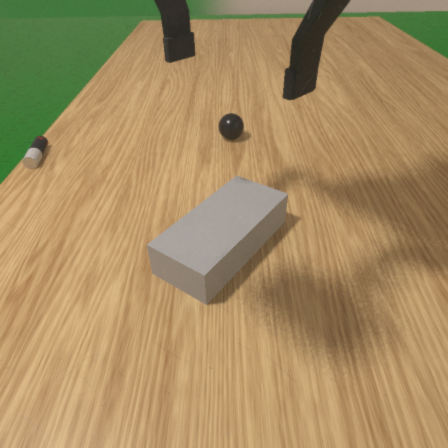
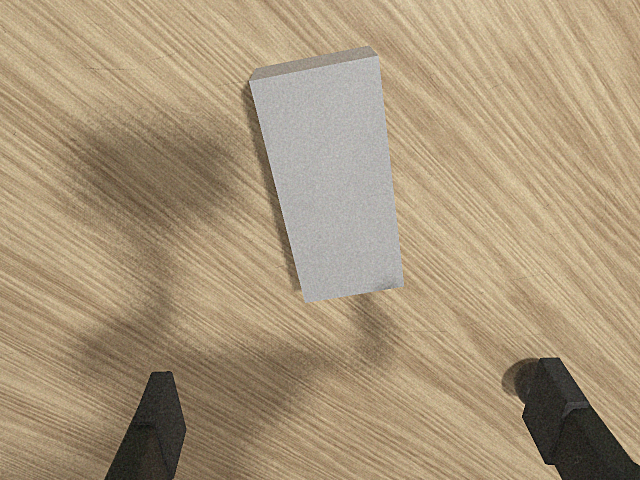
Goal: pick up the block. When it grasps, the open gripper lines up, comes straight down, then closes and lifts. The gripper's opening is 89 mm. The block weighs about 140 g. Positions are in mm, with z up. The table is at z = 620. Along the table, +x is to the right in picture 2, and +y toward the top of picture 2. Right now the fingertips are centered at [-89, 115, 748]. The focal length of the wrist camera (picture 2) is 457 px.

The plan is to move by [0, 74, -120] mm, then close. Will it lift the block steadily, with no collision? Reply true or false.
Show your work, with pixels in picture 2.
Open fingertips: [221, 31] and [442, 26]
Their height above the table: 8 mm
Way in: clear.
The fingers overlap it by 20 mm from their tips.
They meet a corner or a slope.
That's too steep for friction to hold.
Answer: false

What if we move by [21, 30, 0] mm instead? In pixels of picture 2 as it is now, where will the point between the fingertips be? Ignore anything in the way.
[456, 299]

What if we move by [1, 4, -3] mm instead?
[359, 372]

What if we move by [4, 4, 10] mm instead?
[377, 416]
